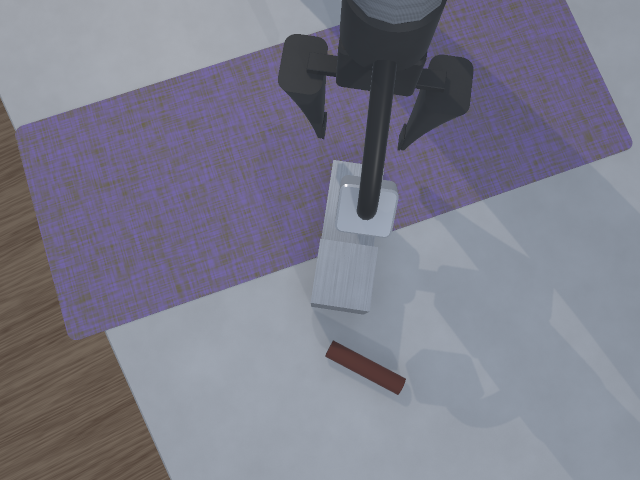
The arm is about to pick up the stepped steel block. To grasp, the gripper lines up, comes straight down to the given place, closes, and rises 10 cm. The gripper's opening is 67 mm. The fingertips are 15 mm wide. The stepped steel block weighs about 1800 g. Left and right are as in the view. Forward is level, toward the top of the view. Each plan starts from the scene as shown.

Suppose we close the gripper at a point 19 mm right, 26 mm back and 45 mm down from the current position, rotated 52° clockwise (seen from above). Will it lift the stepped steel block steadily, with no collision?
No

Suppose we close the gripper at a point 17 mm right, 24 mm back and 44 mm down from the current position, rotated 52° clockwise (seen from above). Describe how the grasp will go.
It slips out as the fingers close.

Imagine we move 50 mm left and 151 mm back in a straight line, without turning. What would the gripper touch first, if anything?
The stepped steel block
